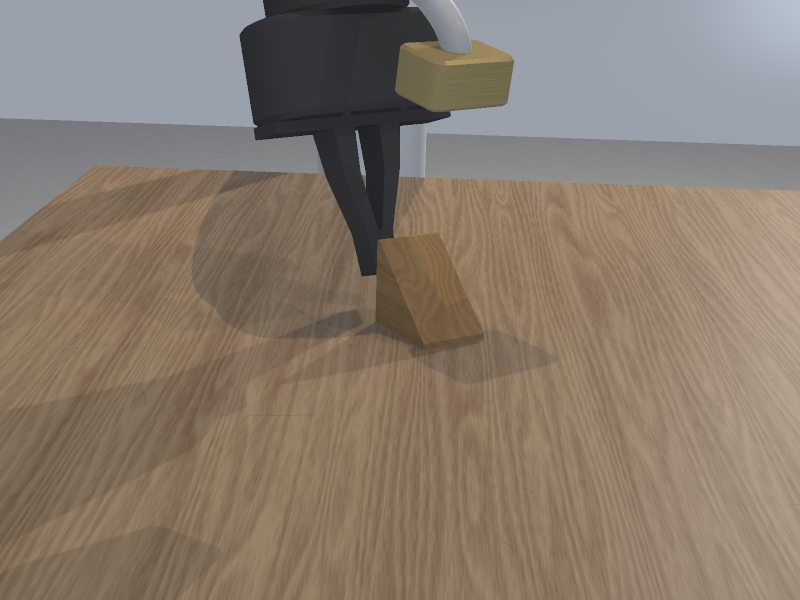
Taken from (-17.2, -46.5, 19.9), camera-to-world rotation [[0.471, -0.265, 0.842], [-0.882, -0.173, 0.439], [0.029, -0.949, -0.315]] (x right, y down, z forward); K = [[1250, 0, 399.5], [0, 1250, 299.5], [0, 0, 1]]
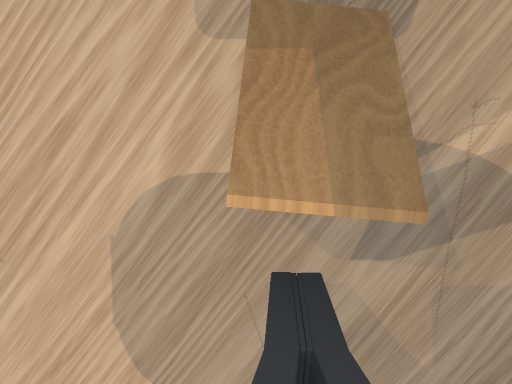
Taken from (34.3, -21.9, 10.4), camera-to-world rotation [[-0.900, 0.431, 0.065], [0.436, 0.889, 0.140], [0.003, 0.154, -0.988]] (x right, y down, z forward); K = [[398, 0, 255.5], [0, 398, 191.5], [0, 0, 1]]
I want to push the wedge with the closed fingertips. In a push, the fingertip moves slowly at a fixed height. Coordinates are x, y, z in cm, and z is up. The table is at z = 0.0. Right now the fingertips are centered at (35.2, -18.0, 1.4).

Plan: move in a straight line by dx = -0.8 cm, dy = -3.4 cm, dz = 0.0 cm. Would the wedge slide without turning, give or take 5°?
No
